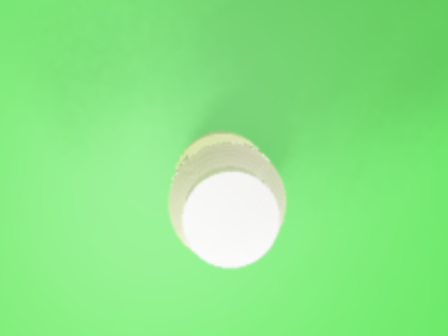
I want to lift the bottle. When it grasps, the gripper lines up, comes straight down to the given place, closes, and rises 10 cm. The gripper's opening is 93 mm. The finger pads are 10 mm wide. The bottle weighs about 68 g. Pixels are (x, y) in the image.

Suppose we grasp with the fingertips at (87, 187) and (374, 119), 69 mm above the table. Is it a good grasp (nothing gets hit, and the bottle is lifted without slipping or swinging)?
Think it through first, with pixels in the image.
Way in: clear.
The fingers overlap it by 25 mm from their tips.
They meet a corner or a slope.
That's too steep for friction to hold.
Answer: No
